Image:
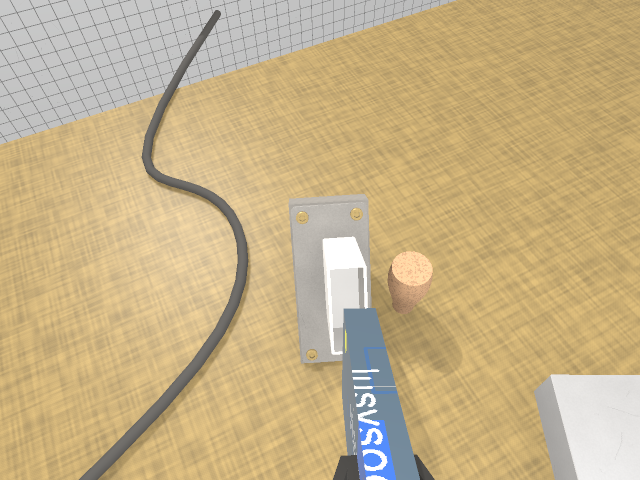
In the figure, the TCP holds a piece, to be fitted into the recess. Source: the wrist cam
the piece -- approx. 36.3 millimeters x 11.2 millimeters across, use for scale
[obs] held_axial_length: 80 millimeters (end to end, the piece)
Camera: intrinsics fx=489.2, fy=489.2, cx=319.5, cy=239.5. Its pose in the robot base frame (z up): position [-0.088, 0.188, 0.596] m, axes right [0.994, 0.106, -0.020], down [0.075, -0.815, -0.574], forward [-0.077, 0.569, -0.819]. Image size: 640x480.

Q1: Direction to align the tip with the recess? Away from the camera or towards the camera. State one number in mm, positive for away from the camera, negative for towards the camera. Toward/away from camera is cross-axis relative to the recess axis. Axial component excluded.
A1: 1.1

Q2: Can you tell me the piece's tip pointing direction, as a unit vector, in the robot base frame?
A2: [-0.12, 0.82, -0.56]

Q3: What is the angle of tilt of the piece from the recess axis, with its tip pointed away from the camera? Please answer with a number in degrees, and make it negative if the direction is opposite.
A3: -4

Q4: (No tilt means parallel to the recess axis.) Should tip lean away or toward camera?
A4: away

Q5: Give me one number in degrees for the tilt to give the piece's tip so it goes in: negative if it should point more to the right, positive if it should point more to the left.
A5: +2°

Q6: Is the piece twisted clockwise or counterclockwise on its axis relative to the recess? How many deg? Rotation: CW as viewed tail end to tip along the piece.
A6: Clockwise, 3°

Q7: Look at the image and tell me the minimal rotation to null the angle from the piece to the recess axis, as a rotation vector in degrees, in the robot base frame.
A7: [-4, 0, 1]

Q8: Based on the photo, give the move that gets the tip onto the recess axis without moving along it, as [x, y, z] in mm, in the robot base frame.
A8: [0.3, -0.6, -0.8]
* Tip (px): (358, 352)
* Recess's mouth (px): (348, 310)
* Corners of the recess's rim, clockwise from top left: (329, 269), (363, 267), (366, 349), (334, 352)
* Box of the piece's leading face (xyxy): [341, 307, 375, 393]
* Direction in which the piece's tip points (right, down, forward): [-0.02, -0.35, 0.93]
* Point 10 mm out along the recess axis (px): (350, 320)
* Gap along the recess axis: 38.2 mm
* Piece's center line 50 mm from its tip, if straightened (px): (379, 446)
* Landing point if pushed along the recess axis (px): (348, 308)
